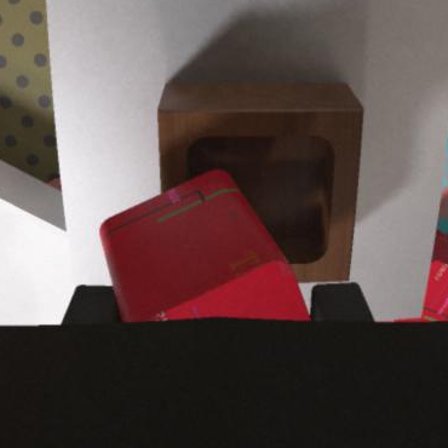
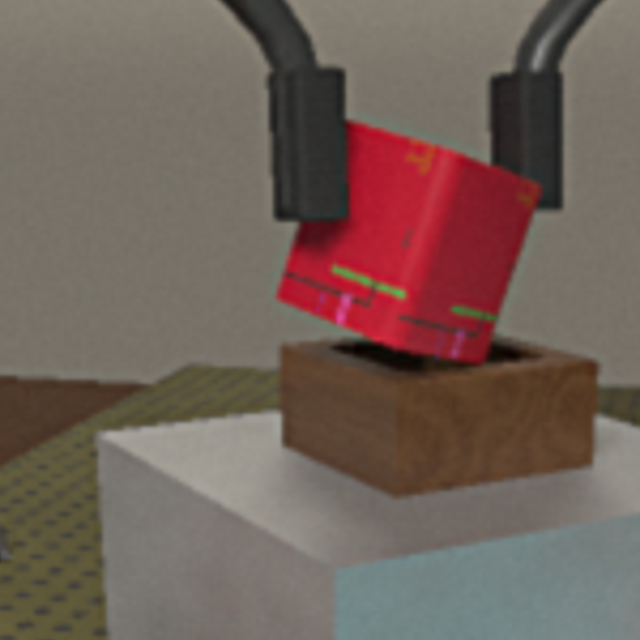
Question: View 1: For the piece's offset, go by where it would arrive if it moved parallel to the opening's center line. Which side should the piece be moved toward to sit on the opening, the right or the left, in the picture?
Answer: right
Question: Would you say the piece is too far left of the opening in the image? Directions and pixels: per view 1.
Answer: Yes
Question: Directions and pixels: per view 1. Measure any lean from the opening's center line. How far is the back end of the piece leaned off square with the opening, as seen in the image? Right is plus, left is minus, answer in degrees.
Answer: 18°
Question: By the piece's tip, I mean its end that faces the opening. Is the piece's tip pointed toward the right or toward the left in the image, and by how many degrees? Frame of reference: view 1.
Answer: Toward the left, 18°
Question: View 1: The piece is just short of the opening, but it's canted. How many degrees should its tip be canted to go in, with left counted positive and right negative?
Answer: -18°
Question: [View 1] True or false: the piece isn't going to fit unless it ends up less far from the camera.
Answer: True
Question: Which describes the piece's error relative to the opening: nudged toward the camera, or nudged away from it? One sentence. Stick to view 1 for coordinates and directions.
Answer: It's nudged away from the camera.
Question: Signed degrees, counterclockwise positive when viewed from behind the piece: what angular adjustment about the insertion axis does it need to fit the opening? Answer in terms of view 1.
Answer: -20
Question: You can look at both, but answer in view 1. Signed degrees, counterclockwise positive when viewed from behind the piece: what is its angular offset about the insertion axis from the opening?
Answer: +20
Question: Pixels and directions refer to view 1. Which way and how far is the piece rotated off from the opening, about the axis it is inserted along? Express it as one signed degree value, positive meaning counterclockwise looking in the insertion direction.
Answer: +20°
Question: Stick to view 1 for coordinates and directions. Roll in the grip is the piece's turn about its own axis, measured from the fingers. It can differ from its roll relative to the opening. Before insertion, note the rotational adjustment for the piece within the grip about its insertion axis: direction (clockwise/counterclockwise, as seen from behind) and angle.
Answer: Clockwise, 19°
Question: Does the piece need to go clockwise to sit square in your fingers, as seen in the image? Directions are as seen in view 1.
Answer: Yes
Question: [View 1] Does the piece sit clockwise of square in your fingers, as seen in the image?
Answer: No
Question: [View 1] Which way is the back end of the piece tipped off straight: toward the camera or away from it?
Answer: The back end is tipped away from the camera.
